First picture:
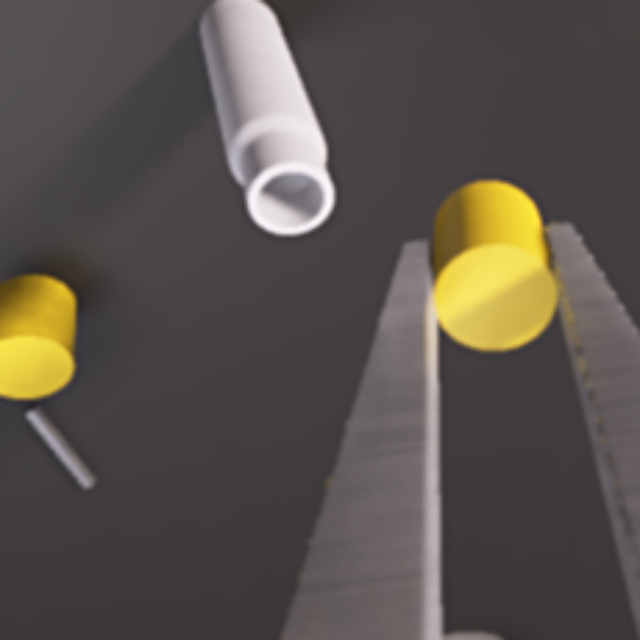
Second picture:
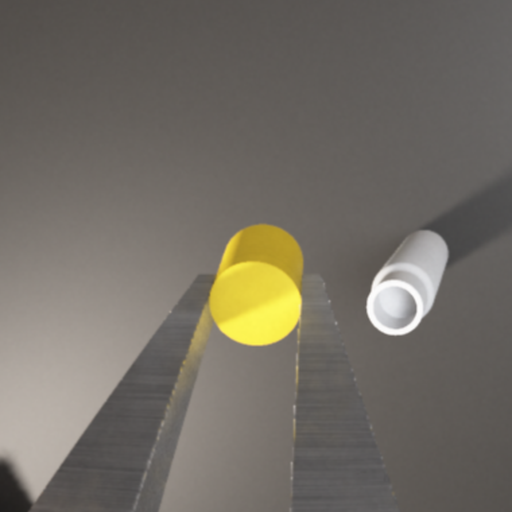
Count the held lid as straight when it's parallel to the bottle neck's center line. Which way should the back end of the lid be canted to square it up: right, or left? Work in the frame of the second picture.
It should be canted left.
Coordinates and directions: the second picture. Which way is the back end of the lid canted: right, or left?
It's canted right.
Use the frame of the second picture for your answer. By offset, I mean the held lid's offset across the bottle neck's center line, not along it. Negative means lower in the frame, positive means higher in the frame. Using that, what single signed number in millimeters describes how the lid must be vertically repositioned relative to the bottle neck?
-12.1 mm
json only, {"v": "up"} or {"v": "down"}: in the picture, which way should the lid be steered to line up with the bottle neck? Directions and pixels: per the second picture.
{"v": "down"}
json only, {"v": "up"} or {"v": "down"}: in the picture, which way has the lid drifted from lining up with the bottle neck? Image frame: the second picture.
{"v": "up"}
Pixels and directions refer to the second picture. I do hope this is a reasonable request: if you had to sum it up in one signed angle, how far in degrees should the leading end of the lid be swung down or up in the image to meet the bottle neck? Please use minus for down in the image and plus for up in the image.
-10°
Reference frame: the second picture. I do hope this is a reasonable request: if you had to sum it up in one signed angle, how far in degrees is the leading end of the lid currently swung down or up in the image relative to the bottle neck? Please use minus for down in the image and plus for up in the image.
+10°
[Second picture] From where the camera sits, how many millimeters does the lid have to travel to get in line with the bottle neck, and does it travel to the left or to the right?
31.6 mm, to the right
